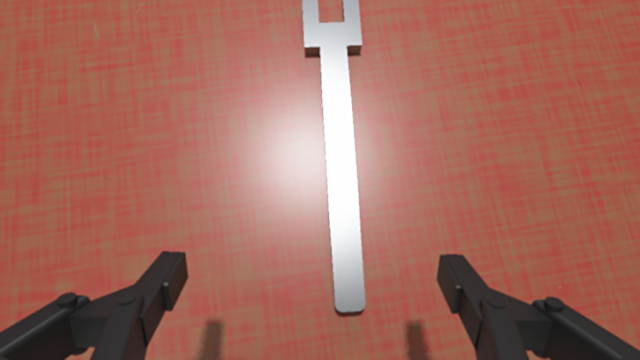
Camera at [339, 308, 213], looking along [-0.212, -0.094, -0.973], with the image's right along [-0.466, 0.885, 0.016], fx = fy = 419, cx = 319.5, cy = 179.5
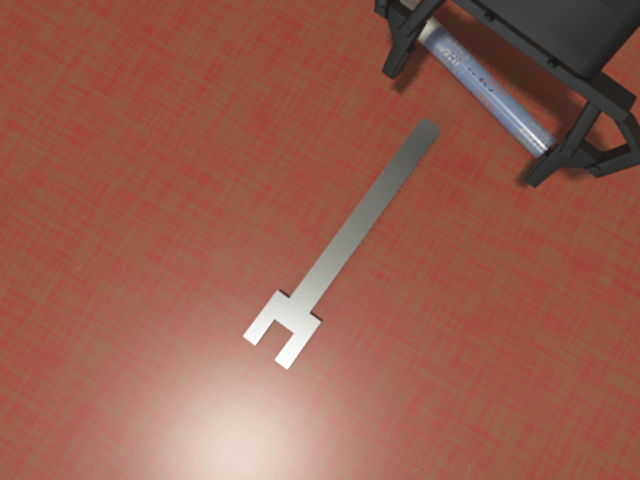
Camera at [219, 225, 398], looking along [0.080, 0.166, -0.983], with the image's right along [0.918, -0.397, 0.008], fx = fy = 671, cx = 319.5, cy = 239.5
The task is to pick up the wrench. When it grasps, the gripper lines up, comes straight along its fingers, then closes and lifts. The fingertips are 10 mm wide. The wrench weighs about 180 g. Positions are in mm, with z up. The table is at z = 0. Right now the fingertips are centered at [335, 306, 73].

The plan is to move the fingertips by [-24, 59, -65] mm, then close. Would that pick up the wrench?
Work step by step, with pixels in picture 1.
Open fingertips: [359, 283] and [530, 285]
Their height above the table: 8 mm
Way in: a finger hits the wrench at [344, 296].
Answer: No.
